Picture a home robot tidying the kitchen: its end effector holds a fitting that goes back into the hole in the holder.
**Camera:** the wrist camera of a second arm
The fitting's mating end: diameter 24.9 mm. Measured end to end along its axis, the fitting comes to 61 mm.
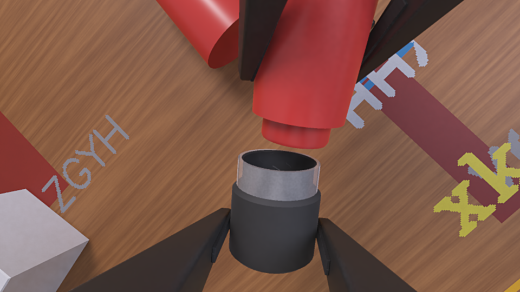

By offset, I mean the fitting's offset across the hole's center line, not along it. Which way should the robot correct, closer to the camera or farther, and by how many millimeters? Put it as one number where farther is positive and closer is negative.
-6.2 mm

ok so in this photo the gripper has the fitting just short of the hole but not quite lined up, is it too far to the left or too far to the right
too far to the right

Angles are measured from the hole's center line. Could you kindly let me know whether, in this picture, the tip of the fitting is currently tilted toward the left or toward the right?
The tip is tilted toward the left.

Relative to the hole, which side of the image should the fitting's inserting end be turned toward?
Right

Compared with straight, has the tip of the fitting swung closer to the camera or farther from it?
farther

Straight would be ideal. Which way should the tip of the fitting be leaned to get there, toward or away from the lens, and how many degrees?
Toward the lens, 3°

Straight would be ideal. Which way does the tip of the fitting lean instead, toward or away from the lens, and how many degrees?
Away from the lens, 3°
